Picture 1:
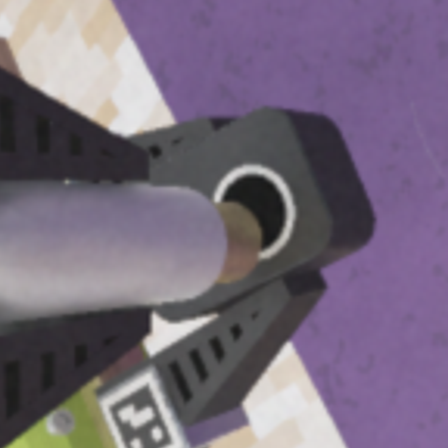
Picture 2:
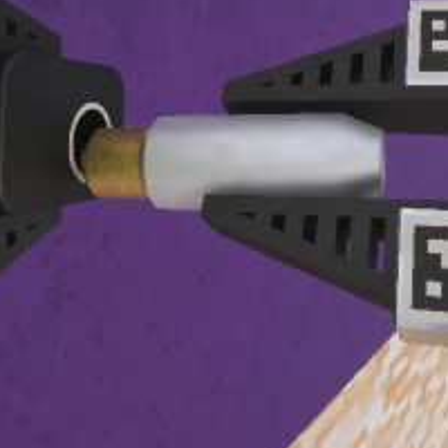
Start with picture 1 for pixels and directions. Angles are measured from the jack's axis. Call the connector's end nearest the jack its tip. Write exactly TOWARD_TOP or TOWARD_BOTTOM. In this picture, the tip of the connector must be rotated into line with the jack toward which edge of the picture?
TOWARD_TOP
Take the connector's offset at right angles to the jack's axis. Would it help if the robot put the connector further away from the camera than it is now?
No
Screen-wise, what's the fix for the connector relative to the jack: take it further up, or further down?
Take it further up on the screen.
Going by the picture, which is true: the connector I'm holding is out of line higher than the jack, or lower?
lower
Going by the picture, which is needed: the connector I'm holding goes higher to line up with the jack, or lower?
higher
